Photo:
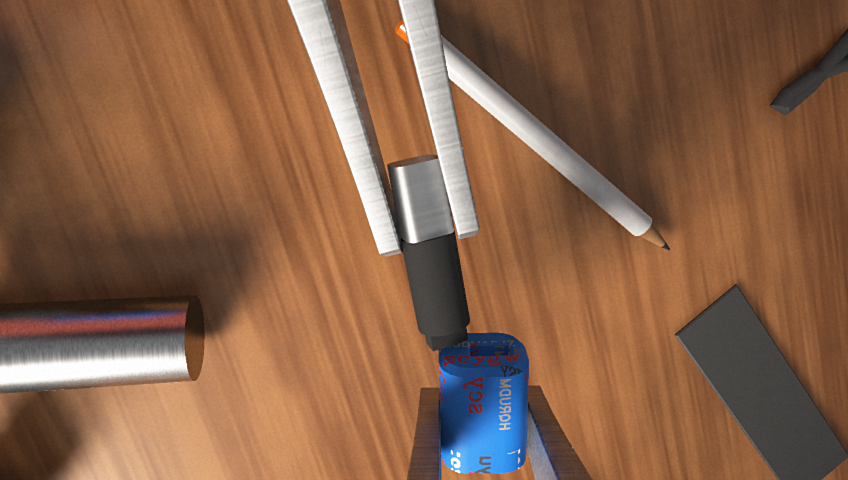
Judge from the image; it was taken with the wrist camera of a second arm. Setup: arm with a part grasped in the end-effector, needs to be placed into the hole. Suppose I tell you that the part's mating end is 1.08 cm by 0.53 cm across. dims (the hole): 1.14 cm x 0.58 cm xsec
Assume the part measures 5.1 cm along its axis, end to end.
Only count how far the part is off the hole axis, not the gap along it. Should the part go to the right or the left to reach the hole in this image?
The right

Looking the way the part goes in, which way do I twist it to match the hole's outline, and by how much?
Clockwise, 19°

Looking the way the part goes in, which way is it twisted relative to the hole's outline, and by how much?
Counterclockwise, 19°

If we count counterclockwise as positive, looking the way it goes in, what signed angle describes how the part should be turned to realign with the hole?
-19°

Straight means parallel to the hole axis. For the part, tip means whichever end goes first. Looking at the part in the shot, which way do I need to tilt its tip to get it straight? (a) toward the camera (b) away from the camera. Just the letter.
b

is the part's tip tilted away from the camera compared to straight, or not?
no

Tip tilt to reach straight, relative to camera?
2° away from the camera.

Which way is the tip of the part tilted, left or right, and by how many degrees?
Right, 9 degrees

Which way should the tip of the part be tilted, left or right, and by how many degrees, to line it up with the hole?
Left, 9 degrees

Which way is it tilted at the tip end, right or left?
right

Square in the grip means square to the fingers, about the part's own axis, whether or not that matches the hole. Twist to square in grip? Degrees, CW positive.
+19°

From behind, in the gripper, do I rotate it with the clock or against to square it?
with

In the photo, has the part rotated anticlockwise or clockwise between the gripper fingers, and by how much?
It has rotated 19° anticlockwise between the fingers.

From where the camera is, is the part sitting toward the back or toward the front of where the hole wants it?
back

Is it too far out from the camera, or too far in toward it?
Too far out from the camera, 1.9 mm.
